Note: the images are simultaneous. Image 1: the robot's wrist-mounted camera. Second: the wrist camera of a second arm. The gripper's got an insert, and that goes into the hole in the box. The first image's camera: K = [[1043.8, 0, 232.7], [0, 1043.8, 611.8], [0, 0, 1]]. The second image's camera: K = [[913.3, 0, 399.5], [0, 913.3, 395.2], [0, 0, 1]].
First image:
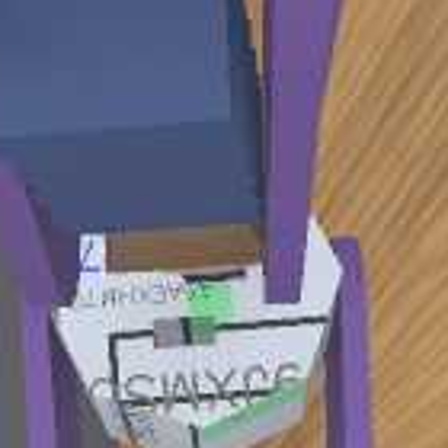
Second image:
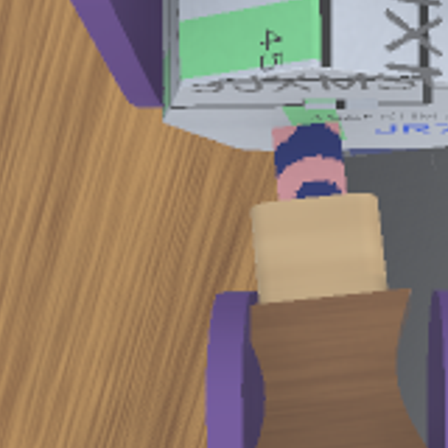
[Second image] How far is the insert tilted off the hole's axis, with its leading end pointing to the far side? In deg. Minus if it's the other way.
12
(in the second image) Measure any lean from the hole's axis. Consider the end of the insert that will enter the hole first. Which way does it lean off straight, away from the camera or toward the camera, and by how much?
Away from the camera, 12°
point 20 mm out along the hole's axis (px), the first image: [171, 246]
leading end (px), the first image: [215, 267]
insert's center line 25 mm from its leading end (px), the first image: [181, 195]
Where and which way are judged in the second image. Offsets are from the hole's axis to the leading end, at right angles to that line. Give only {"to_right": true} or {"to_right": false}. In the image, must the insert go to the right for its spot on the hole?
{"to_right": true}
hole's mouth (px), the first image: [184, 332]
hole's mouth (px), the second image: [340, 104]
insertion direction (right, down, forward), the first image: [0.01, 0.14, 0.99]
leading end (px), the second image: [306, 131]
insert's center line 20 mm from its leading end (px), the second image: [326, 321]
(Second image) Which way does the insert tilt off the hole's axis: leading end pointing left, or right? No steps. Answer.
left
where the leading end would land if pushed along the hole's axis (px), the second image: [306, 123]
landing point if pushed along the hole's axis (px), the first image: [216, 270]
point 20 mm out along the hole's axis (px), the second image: [342, 317]
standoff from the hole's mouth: 1 mm
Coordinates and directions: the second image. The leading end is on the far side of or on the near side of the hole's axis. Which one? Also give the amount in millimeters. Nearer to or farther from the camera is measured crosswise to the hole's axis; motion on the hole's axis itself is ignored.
7 mm to the far side
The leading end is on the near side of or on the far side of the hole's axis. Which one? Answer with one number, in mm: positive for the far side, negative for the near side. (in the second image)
7
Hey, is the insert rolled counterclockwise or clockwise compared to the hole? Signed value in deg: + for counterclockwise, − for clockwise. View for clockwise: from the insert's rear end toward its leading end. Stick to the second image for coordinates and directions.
-3
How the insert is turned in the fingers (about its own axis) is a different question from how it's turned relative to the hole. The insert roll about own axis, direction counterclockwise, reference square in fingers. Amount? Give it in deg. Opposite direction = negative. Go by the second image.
2
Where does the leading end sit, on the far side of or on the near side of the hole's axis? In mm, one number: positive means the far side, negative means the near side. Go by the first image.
7
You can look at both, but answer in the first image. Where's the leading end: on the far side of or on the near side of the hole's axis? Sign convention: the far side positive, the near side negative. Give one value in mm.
7
